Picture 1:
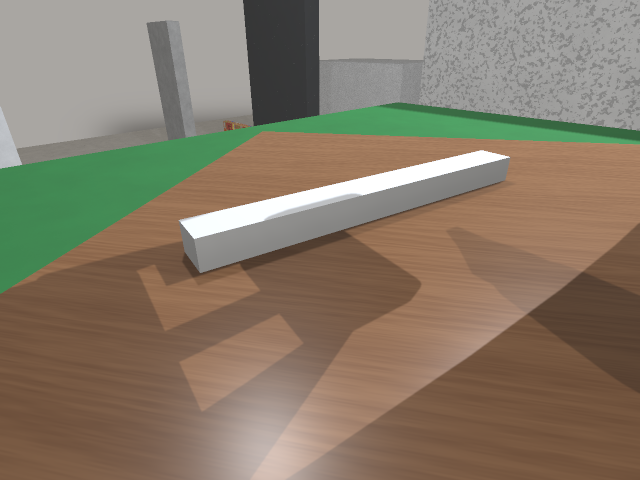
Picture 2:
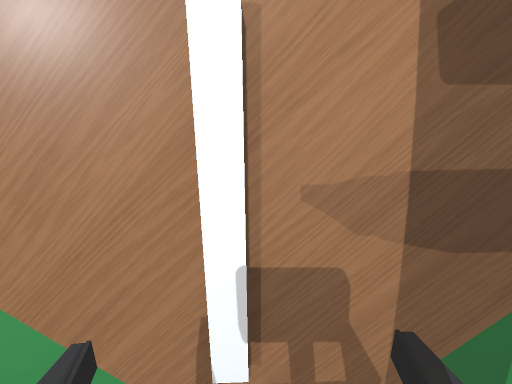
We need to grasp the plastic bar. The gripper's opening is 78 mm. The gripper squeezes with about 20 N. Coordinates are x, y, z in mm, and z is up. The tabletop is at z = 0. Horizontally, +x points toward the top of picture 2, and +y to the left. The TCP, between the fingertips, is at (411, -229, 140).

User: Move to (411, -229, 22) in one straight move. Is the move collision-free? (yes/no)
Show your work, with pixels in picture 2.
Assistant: Path of the gripper's tip: (245, 348) to (241, 181)
Height above the table: 140 mm to 22 mm
Nothing is in the way.
Answer: yes

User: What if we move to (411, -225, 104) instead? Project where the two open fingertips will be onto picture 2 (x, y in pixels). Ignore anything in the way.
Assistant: (119, 272) and (343, 265)

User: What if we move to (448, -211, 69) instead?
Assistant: (94, 140) and (295, 137)

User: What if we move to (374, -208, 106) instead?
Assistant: (84, 359) and (291, 351)

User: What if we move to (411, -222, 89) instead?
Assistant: (123, 249) and (327, 243)

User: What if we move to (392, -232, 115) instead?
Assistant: (138, 336) and (367, 328)
